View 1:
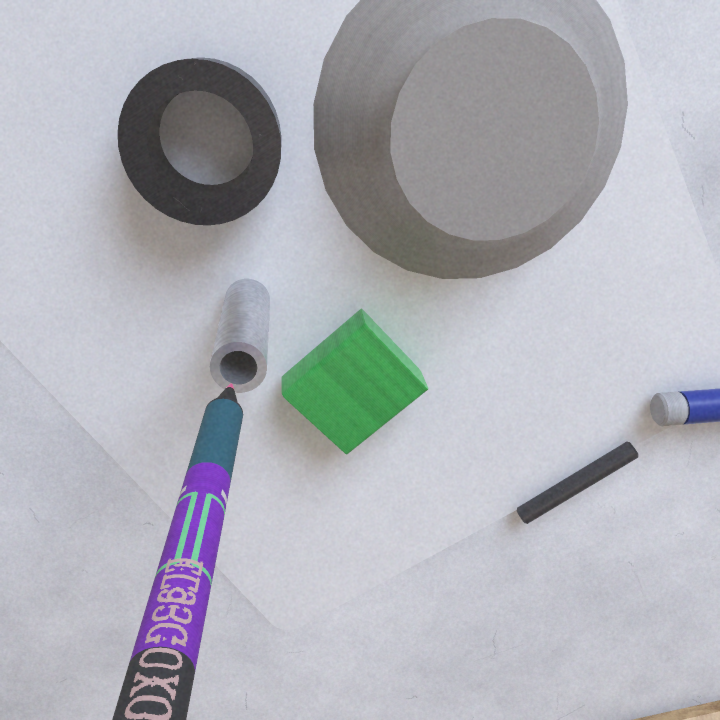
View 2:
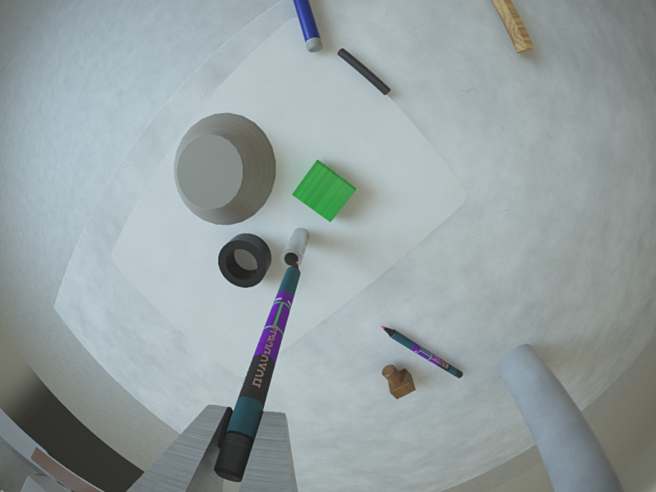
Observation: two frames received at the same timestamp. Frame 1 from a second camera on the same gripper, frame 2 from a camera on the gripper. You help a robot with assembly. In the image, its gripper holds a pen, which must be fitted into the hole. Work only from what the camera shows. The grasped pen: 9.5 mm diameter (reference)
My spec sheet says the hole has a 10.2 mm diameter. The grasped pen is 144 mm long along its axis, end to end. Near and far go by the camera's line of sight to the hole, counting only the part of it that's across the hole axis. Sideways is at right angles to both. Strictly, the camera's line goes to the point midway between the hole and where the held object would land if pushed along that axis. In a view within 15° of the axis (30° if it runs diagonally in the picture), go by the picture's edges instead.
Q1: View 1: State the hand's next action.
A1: Tilt the pen's rear end 2° right, pivoting on its leading end. Shift the pen 1.3 mm right and 4.3 mm to the near side. Then push it straight in.
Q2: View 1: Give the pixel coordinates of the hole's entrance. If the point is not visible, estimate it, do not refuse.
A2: (238, 367)
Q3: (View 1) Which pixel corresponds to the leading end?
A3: (231, 385)
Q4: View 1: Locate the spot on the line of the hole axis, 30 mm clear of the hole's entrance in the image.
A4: (231, 423)
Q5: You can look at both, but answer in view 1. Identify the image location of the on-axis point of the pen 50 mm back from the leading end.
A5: (205, 492)
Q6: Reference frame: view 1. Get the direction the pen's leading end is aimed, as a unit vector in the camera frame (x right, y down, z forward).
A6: [-0.07, -0.40, 0.91]
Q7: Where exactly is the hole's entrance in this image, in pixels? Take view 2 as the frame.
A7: (291, 259)
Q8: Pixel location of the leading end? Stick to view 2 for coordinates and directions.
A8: (296, 262)
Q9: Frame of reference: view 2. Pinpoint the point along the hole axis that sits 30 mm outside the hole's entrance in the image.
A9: (283, 278)
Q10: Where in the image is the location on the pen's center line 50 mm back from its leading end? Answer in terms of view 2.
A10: (283, 302)
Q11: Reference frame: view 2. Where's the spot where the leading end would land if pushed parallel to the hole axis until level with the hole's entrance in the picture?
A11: (297, 260)
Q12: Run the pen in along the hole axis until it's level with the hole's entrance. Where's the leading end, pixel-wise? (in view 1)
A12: (231, 381)
